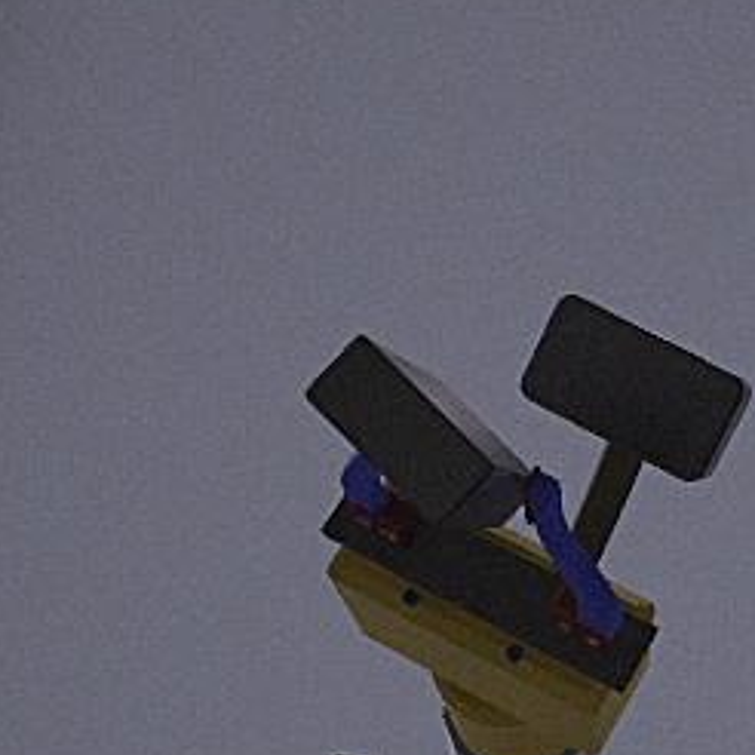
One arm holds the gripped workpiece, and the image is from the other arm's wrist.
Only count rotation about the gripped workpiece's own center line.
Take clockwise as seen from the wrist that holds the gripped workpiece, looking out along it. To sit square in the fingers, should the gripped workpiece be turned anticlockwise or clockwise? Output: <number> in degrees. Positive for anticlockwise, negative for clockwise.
-18.3
